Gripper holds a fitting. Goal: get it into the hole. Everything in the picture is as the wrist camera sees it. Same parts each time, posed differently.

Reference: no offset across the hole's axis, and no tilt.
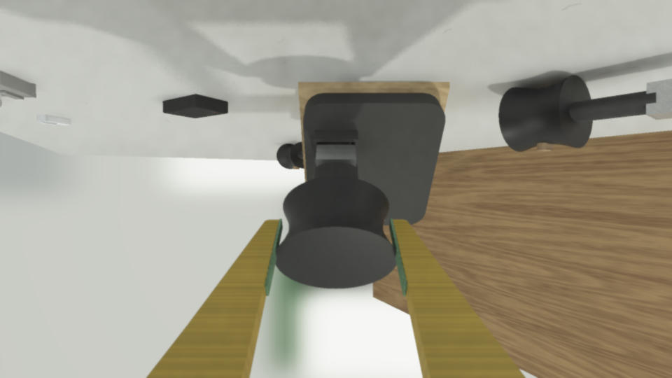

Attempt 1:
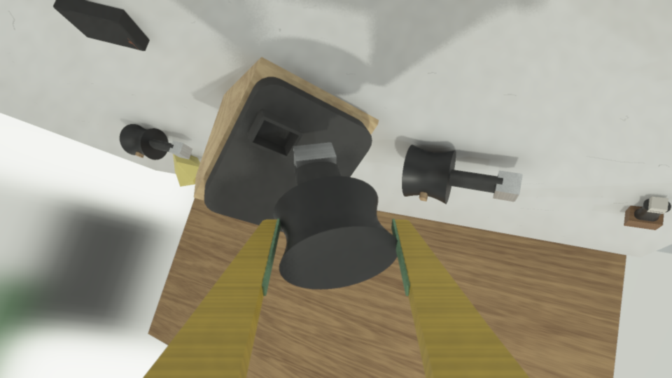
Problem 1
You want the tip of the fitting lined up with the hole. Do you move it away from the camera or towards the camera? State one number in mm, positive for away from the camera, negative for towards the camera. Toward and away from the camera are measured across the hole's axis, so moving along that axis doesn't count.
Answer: -9.4
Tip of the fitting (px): (312,154)
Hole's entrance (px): (276,138)
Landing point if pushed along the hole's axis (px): (309,145)

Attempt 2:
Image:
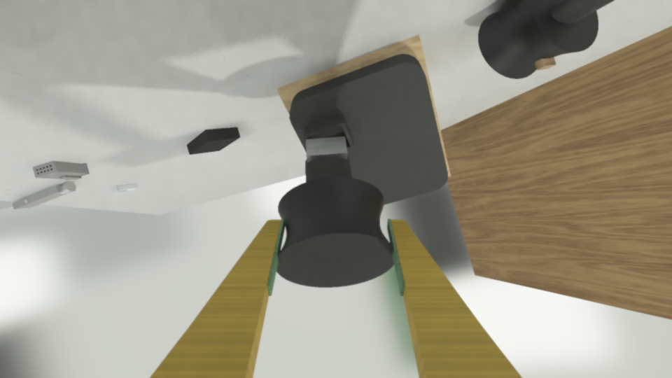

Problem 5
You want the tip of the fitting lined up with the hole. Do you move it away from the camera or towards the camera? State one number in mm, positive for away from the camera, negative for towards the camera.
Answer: 2.4
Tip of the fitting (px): (326,147)
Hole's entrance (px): (328,142)
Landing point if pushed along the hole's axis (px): (326,138)

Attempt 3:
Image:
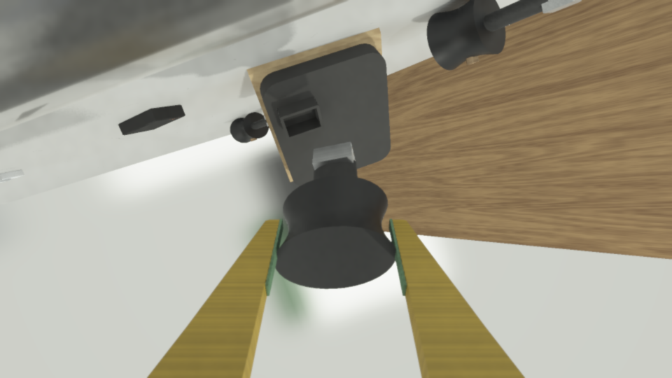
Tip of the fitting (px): (335,155)
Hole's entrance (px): (302,122)
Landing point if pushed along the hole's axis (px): (317,118)

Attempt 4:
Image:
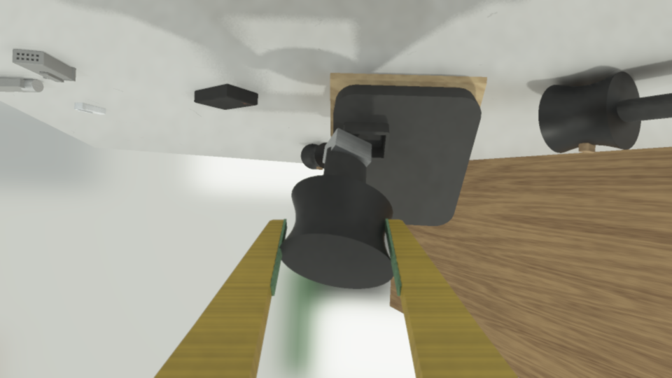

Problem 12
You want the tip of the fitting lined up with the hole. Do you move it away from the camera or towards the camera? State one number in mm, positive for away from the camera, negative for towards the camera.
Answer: 1.8
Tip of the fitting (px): (348,144)
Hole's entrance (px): (365,146)
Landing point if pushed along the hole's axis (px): (348,142)

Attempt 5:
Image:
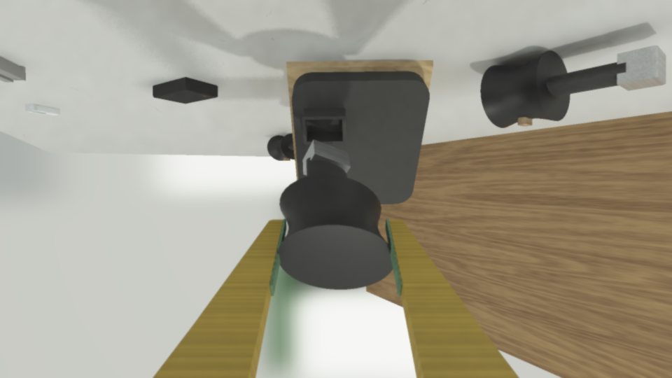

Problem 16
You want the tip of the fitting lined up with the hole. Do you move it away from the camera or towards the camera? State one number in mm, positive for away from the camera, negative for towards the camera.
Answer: -6.2
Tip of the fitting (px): (325,155)
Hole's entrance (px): (324,130)
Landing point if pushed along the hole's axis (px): (324,140)

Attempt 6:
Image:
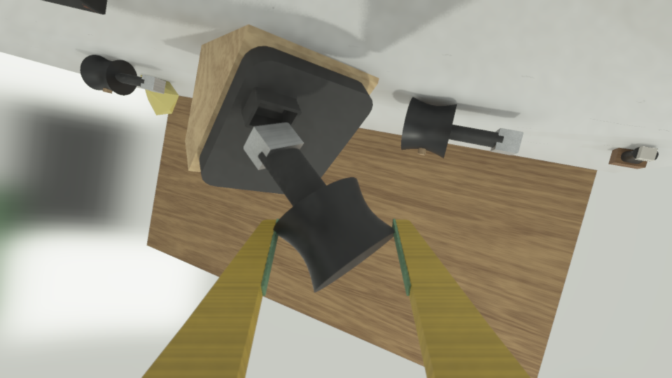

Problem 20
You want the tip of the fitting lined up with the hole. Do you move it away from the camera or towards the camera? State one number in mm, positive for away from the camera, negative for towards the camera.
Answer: 4.2
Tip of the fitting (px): (265,134)
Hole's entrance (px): (273,119)
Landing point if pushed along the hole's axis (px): (259,115)

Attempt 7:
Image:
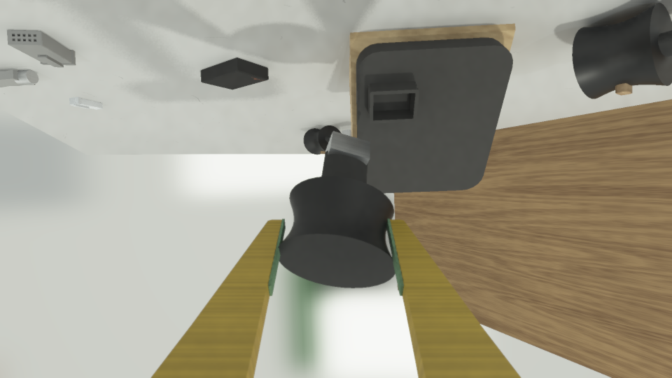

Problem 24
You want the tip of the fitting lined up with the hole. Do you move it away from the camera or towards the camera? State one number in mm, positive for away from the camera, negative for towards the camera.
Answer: -13.7
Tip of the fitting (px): (347,145)
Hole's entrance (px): (393,107)
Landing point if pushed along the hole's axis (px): (347,140)
